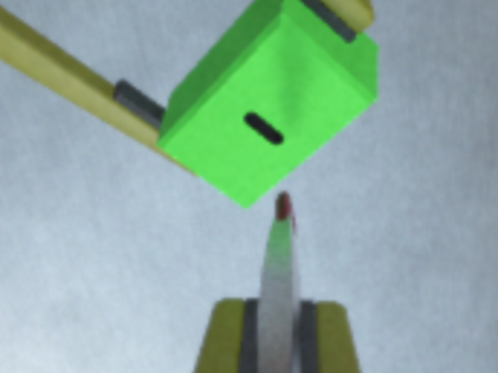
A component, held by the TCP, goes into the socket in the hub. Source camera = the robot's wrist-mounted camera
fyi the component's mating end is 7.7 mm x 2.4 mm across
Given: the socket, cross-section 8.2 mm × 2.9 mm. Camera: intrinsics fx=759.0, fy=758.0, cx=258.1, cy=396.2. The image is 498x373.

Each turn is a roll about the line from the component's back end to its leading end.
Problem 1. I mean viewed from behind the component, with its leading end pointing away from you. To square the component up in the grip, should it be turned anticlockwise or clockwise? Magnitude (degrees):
Clockwise, 12°
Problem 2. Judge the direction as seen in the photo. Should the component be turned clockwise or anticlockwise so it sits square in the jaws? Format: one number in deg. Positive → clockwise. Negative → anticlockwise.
12
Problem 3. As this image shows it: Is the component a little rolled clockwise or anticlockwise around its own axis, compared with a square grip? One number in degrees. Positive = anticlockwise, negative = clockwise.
12
